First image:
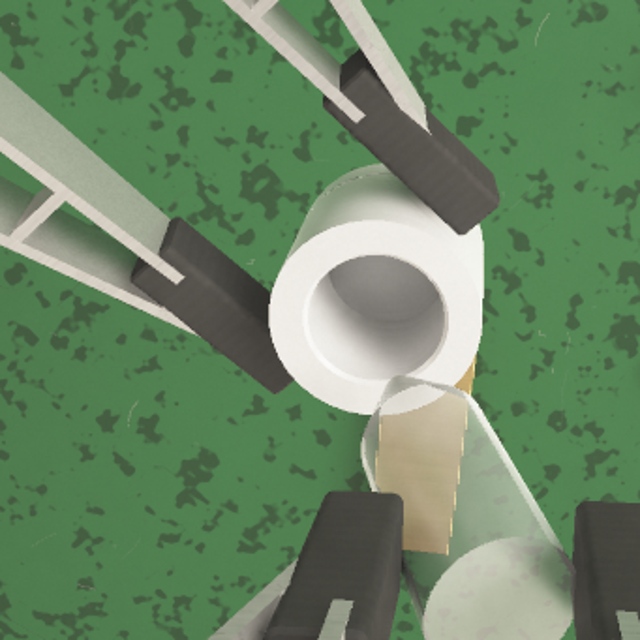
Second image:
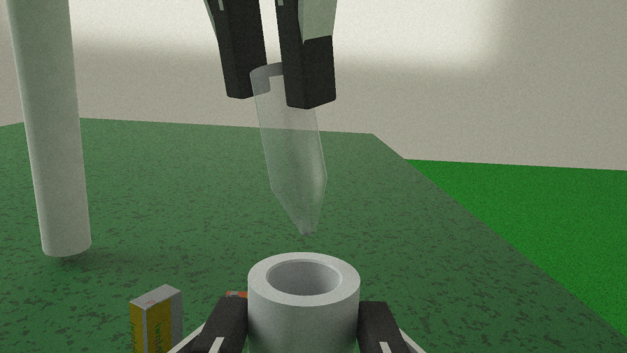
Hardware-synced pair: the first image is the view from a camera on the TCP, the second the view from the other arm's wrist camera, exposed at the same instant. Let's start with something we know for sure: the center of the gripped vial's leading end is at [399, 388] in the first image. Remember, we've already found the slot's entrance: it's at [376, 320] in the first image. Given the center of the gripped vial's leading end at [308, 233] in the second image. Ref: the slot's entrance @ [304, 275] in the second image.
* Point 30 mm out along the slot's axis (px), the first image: [353, 416]
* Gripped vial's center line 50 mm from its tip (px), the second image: [279, 74]
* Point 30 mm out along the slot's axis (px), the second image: [307, 179]
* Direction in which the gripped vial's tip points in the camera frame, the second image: [0.18, 0.98, 0.04]
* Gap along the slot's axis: 10.5 mm
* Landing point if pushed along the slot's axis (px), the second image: [307, 264]
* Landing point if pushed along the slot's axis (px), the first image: [404, 356]
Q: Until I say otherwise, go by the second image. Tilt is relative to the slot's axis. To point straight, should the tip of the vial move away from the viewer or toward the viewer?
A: away
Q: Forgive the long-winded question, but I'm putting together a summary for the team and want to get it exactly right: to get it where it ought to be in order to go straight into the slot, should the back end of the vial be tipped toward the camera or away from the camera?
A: Toward
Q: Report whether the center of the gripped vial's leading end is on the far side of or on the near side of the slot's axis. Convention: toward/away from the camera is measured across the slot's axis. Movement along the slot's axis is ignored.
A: Far side
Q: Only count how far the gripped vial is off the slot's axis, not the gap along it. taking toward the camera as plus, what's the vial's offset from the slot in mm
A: -7.6 mm
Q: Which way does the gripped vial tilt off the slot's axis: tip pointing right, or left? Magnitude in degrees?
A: Right, 12 degrees
